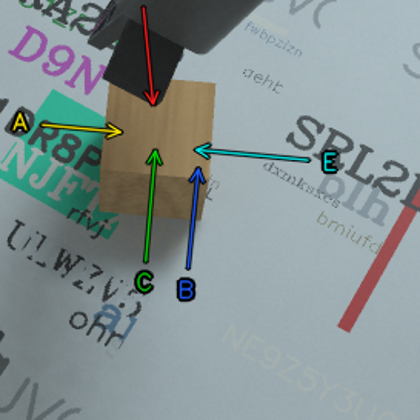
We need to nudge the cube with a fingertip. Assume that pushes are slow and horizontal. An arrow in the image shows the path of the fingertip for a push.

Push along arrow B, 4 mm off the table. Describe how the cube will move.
It slides, and turns counterclockwise by about 40° (seen from above).
